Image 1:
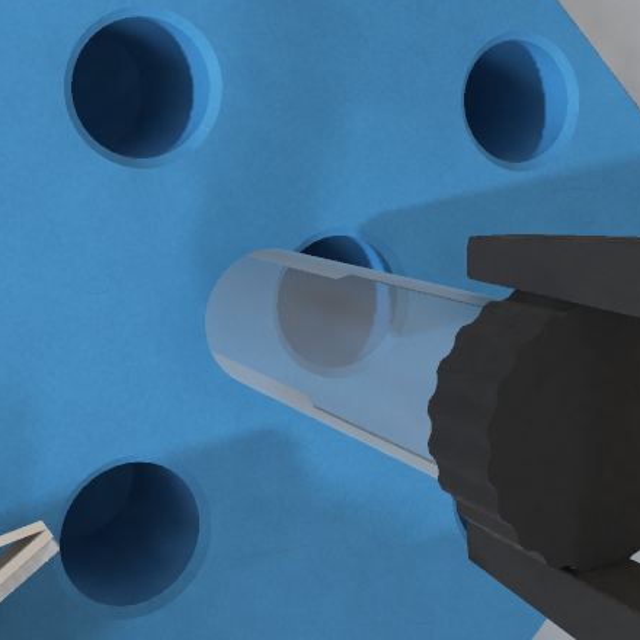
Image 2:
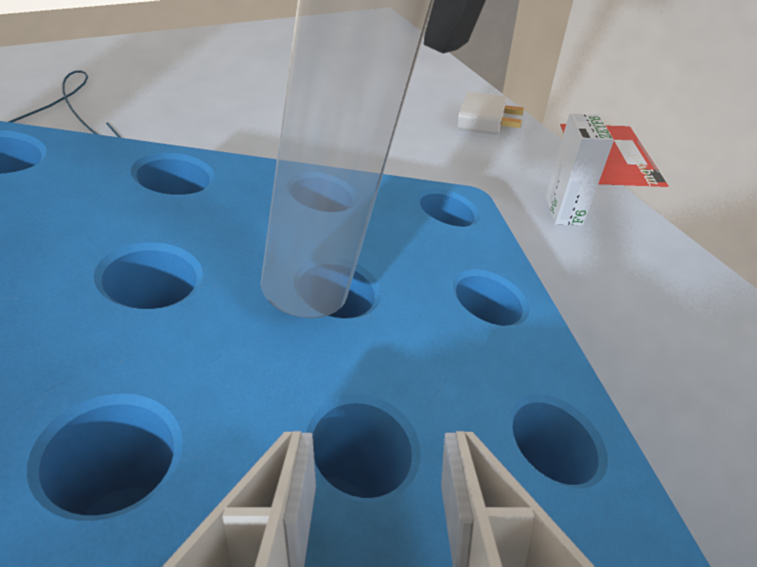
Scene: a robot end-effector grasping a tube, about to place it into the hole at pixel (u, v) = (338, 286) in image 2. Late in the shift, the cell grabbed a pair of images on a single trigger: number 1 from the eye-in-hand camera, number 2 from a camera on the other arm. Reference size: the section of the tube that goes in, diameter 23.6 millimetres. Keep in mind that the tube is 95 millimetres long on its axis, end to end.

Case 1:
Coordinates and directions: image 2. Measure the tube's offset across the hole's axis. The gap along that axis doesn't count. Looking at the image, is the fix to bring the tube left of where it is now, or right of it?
The fix is to bring it right.
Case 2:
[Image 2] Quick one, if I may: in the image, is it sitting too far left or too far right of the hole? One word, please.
left
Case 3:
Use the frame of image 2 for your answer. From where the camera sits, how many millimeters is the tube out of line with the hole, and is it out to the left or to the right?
9.4 mm, to the left
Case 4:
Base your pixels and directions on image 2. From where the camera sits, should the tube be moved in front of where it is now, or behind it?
behind
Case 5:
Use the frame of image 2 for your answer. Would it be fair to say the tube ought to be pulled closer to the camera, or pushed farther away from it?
pushed
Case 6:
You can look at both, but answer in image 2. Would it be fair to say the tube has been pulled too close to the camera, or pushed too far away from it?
pulled
